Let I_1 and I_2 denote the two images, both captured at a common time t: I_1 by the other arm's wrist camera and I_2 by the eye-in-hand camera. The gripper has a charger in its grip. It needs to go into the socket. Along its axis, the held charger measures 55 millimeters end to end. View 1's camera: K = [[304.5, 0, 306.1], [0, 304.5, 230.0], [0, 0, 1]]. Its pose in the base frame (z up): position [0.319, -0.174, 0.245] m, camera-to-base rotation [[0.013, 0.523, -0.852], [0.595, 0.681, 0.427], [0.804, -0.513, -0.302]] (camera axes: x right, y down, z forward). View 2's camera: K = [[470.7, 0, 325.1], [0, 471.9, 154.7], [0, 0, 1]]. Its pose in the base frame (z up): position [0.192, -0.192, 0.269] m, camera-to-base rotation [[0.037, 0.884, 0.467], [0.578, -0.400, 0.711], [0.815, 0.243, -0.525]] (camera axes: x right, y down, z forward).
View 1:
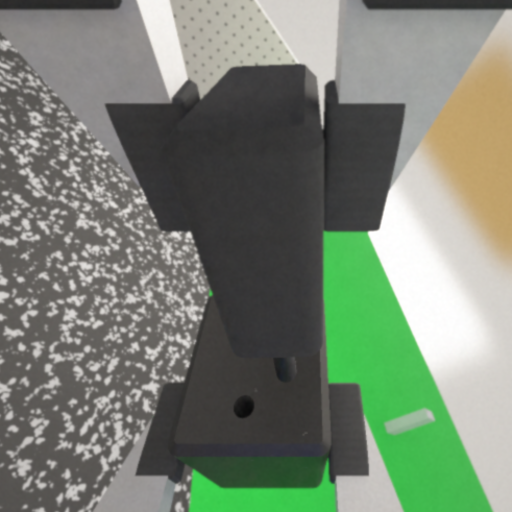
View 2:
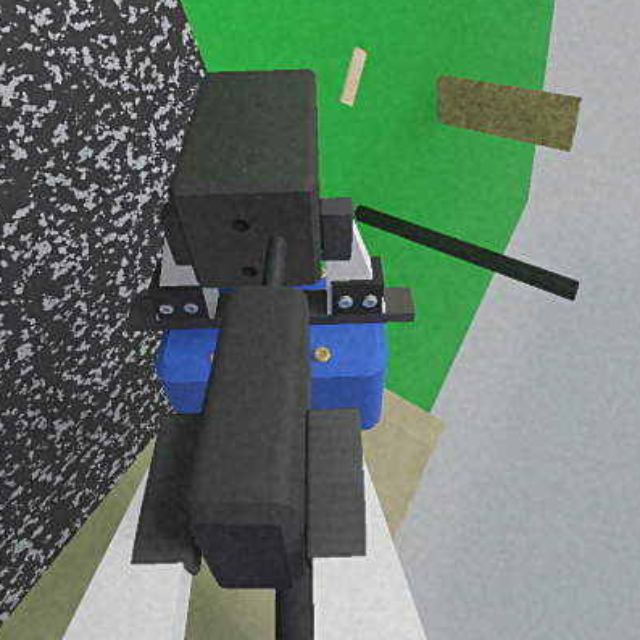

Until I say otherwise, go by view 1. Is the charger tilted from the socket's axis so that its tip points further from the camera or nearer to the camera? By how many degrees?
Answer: 5.6 degrees nearer
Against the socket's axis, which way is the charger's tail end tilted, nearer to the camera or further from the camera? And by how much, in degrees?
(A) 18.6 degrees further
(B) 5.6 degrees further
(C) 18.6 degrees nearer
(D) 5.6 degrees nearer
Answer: B
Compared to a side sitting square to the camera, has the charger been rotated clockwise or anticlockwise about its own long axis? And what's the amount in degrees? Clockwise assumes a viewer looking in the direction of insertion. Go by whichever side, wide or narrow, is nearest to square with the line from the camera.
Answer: 9.1 degrees clockwise
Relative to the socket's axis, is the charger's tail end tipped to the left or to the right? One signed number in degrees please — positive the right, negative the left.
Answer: -0.5
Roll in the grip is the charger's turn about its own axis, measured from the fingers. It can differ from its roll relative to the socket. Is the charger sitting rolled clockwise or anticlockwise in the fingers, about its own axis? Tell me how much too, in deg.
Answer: 0.1 degrees clockwise
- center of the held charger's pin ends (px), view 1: [288, 334]
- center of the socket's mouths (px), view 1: [249, 364]
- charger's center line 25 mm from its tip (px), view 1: [279, 258]
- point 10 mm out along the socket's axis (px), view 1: [243, 346]
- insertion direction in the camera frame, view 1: [0.00, 0.72, 0.69]
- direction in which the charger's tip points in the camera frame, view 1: [0.03, 0.78, 0.62]
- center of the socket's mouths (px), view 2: [244, 250]
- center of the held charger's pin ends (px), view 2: [280, 269]
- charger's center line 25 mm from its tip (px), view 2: [269, 366]
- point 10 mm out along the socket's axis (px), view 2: [240, 282]
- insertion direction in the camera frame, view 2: [-0.03, -0.65, 0.76]
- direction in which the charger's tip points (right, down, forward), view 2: [0.01, -0.57, 0.82]
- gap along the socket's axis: 9.1 mm
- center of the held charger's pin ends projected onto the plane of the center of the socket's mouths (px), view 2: [282, 240]
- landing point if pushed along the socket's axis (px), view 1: [290, 350]
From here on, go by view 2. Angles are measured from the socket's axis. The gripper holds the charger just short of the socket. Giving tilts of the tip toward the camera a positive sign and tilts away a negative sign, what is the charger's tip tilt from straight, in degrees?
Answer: -4.9°
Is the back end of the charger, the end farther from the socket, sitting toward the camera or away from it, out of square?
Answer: Toward the camera
